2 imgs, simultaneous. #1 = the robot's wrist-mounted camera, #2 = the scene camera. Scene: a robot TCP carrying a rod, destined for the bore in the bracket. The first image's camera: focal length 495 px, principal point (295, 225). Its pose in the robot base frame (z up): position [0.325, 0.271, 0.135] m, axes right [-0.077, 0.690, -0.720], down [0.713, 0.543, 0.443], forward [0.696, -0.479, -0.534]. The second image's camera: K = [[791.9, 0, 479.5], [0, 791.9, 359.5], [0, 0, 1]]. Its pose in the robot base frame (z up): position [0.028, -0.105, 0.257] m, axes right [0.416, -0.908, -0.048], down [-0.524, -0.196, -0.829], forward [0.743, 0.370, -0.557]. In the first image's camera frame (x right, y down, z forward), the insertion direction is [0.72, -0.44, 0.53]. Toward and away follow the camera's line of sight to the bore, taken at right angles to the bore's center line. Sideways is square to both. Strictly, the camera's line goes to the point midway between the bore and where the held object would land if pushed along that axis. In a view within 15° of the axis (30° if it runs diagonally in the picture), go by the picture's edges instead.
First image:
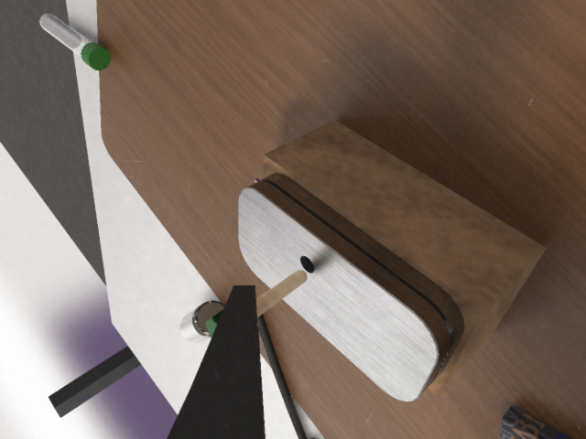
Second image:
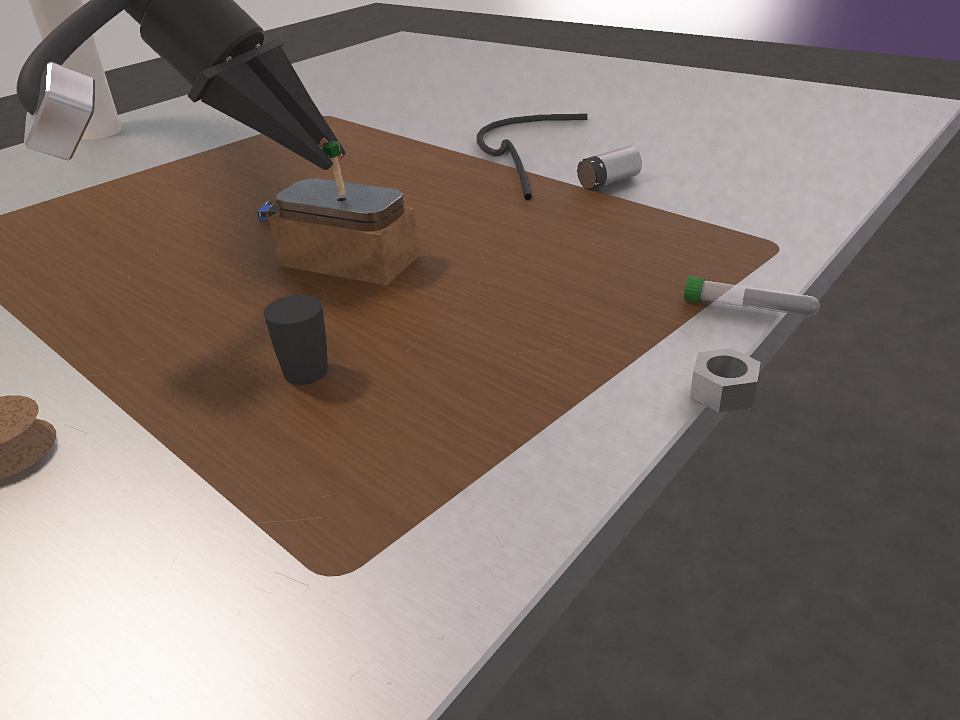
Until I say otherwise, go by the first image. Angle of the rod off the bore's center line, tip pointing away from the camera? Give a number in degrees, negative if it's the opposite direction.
+4.8
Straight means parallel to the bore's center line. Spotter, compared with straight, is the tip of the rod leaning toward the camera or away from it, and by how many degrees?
Away from the camera, 4.8°
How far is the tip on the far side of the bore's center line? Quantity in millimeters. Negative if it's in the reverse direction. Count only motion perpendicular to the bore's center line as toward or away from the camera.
+2.1
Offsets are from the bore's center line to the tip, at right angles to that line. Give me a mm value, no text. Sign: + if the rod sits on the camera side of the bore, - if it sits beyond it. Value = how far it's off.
-2.1
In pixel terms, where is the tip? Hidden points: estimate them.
(304, 273)
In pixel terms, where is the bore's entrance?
(307, 264)
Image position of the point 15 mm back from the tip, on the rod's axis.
(272, 296)
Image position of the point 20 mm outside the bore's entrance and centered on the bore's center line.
(261, 296)
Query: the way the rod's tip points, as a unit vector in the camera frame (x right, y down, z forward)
[0.68, -0.42, 0.60]
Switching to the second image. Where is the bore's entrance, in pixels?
(341, 199)
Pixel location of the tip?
(342, 195)
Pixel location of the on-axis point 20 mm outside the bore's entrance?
(337, 171)
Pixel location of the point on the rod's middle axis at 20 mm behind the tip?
(336, 168)
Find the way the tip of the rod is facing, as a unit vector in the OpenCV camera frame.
[0.12, 0.80, 0.59]
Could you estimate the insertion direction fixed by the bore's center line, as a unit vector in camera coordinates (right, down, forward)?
[0.05, 0.83, 0.56]
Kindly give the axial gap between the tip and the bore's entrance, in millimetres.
1.5
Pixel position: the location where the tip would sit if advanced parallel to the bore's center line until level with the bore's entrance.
(343, 198)
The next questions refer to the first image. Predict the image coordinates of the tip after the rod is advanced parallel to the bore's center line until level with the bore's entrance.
(307, 271)
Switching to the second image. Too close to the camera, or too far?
Too far.
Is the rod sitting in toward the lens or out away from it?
out
